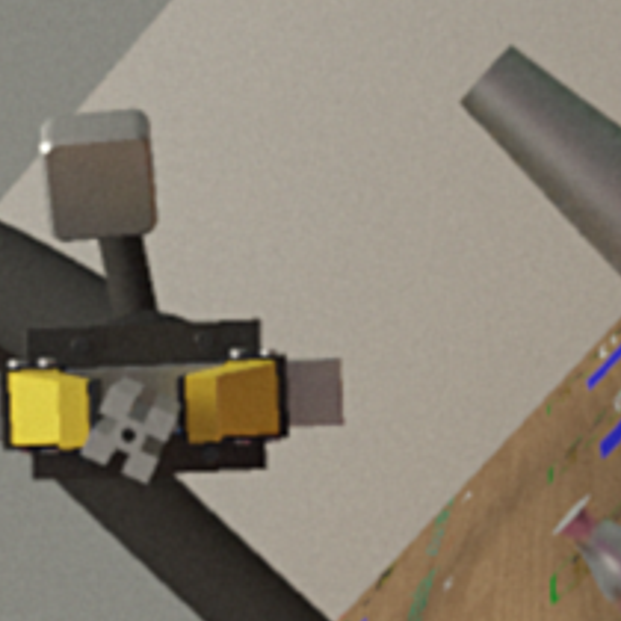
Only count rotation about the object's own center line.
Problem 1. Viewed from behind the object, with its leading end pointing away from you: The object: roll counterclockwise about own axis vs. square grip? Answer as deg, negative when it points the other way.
27
